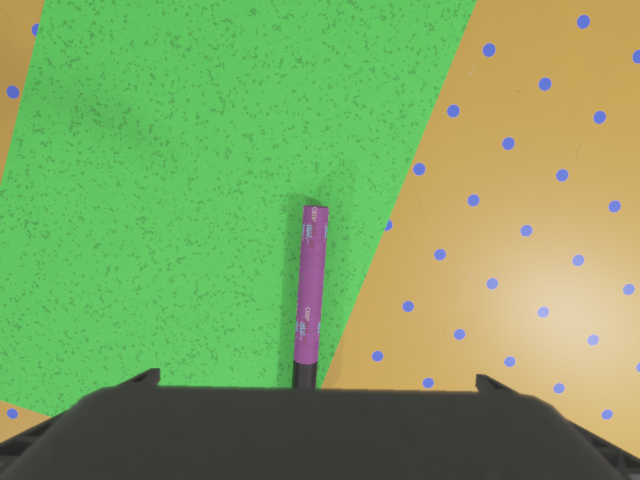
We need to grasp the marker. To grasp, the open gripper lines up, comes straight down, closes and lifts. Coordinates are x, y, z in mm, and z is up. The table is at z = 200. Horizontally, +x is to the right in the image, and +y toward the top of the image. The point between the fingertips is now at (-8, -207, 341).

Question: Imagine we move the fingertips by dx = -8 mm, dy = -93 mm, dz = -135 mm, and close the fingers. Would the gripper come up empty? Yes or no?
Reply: No

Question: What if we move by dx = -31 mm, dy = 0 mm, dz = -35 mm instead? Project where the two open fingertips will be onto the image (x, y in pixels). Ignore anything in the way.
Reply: (117, 331) and (368, 336)

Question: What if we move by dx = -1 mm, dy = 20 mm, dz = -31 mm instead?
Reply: (185, 287) and (447, 292)

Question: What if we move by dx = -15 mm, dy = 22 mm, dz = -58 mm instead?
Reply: (173, 264) and (399, 268)

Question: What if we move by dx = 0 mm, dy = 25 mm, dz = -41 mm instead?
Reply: (194, 268) and (443, 273)

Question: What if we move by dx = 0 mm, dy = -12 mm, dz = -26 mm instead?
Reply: (187, 368) and (449, 373)

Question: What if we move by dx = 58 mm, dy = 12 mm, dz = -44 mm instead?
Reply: (336, 296) and (578, 301)
